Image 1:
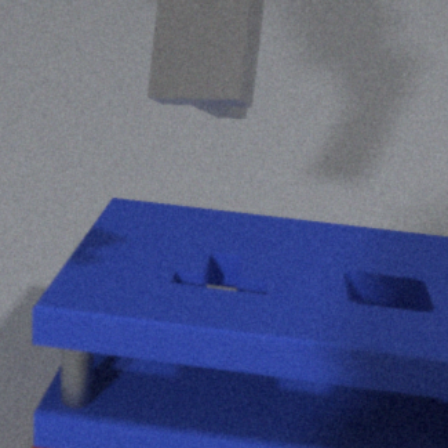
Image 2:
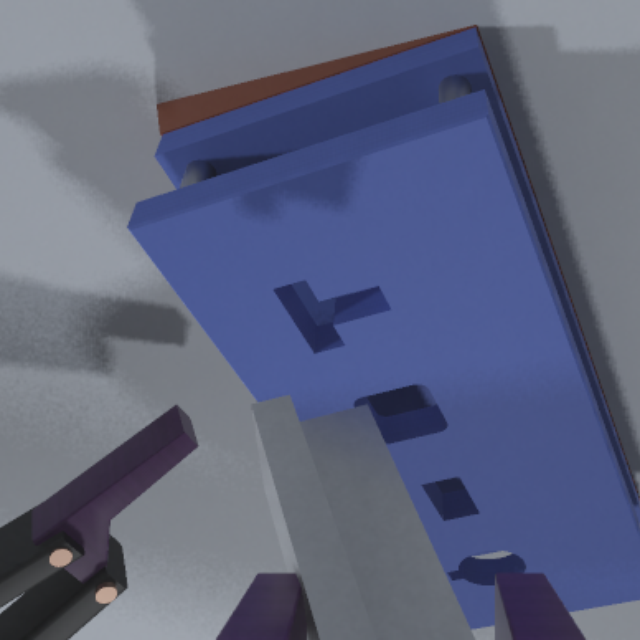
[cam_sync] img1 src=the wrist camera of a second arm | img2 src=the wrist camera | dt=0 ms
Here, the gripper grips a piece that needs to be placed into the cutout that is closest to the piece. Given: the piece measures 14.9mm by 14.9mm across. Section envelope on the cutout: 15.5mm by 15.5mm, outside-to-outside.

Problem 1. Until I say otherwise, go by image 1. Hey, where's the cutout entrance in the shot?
(222, 270)
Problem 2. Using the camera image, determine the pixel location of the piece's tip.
(213, 109)
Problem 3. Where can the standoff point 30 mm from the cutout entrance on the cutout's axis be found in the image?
(241, 87)
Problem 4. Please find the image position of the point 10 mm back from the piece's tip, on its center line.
(220, 42)
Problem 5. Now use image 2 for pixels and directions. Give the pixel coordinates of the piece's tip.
(314, 432)
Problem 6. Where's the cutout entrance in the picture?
(339, 310)
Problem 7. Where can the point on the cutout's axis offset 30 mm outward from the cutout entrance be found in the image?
(326, 472)
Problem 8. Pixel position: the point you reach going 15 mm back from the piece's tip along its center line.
(346, 519)
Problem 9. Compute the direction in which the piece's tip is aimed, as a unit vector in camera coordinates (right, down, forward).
[-0.33, -0.50, 0.80]
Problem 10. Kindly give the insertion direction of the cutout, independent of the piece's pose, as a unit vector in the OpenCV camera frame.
[0.00, -0.64, 0.76]
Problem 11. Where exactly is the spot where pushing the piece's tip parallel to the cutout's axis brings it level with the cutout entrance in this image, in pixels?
(327, 293)
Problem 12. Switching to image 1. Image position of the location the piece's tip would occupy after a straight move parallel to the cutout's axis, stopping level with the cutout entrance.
(198, 268)
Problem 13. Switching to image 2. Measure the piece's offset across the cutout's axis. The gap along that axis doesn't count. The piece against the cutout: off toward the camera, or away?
toward the camera
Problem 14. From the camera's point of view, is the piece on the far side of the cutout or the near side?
The near side
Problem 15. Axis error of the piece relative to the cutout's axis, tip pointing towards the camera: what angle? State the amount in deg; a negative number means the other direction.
-10
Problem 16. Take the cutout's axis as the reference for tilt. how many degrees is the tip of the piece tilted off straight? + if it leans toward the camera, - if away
-10°
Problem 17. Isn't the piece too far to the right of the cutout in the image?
No
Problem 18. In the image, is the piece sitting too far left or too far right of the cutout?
Left
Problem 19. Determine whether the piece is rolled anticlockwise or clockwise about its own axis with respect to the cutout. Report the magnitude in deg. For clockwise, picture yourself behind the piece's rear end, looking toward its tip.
21 degrees clockwise
